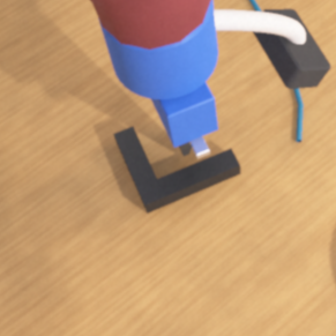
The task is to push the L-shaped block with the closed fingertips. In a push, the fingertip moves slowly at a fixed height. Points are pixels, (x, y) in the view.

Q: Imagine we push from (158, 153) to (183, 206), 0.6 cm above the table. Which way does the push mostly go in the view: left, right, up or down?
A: down

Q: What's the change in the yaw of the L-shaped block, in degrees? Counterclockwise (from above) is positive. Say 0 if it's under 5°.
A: 0
